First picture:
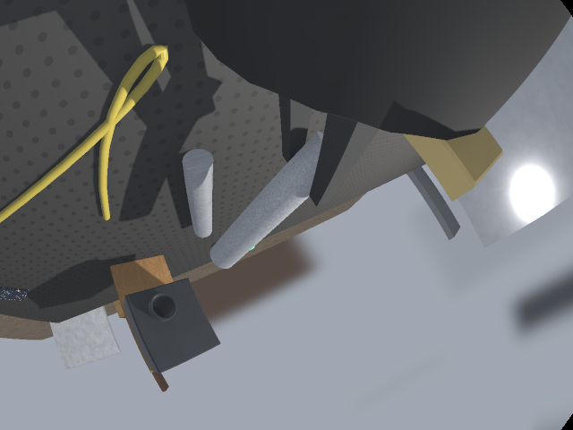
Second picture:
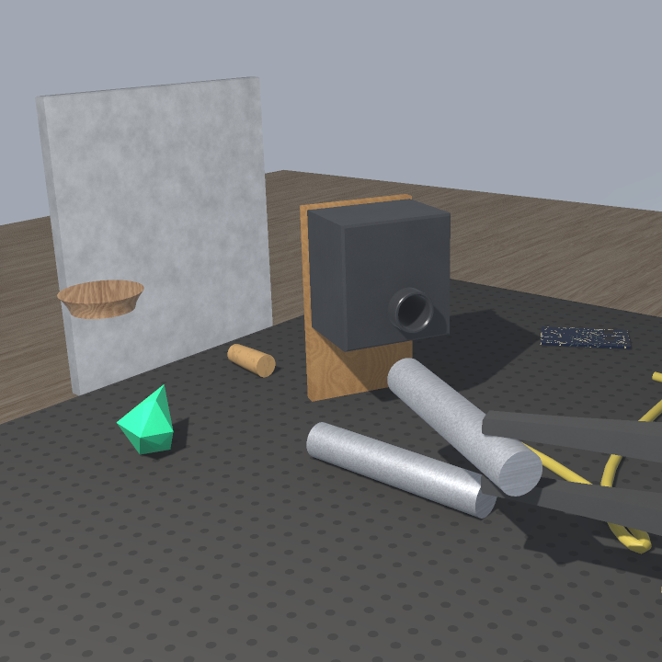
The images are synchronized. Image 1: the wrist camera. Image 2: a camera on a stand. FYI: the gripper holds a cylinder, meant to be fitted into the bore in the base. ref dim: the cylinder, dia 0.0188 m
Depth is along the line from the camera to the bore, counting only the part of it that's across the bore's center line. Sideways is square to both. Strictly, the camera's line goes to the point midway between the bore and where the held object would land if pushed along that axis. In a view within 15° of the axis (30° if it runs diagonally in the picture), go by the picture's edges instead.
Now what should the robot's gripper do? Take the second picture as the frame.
Swing the cylinder's back end 2 deg up in the image, pivoting on its tip. Shift the cylinder 29 mm up in the image and 23 mm away from the camera. Then guide it straight in.
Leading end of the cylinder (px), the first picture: (222, 256)
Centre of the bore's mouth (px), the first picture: (163, 305)
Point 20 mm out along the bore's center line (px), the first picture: (168, 299)
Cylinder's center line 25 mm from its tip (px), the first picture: (240, 238)
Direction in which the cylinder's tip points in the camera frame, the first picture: [-0.62, 0.58, 0.53]
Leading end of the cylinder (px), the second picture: (405, 376)
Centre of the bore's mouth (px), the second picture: (414, 312)
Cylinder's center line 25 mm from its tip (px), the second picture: (429, 396)
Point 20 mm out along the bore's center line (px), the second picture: (432, 323)
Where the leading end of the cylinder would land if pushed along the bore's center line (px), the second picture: (354, 339)
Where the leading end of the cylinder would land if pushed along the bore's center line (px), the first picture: (195, 283)
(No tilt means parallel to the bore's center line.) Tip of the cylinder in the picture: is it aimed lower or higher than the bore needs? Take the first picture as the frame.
lower
